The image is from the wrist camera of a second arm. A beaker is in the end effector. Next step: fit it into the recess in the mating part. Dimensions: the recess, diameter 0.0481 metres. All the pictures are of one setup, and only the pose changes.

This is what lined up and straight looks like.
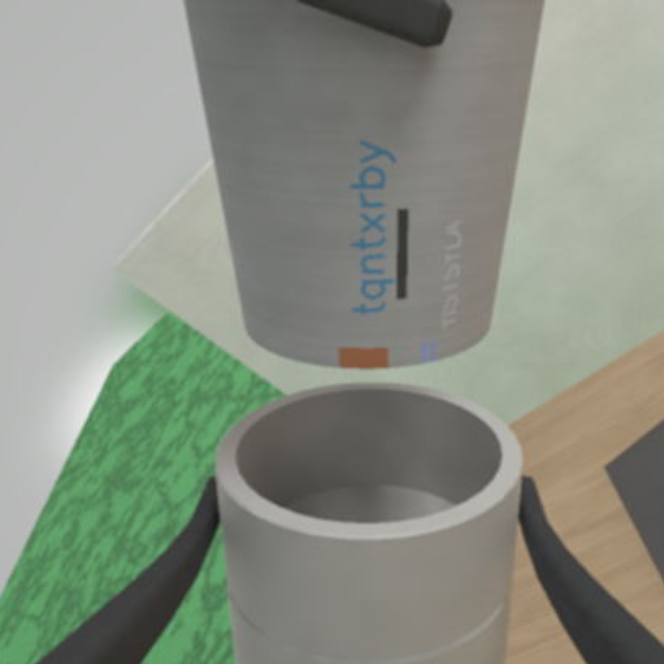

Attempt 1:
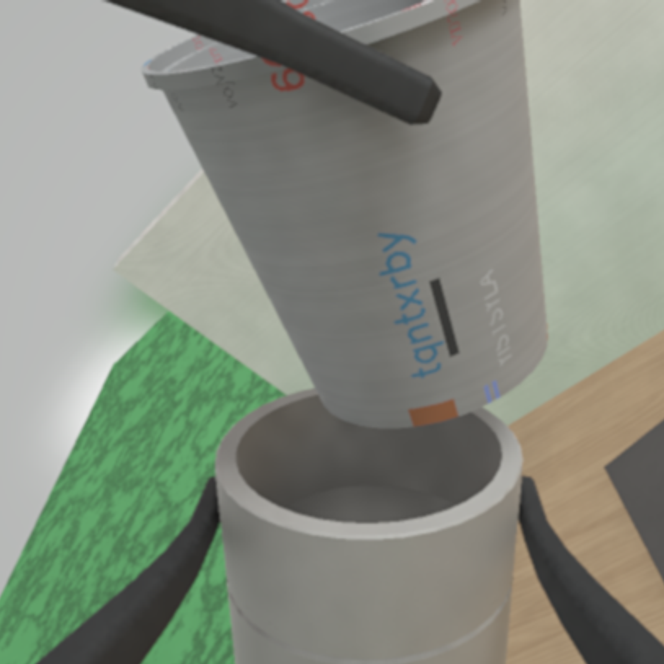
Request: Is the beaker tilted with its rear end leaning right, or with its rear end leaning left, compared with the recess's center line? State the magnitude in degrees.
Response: left, 15.5°
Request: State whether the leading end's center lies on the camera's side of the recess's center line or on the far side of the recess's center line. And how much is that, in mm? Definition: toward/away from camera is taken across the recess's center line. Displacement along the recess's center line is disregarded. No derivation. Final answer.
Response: far side, 2.4 mm
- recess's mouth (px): x=369, y=446
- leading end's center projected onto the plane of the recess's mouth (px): x=428, y=440
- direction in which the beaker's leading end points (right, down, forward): [0.26, 0.82, 0.50]
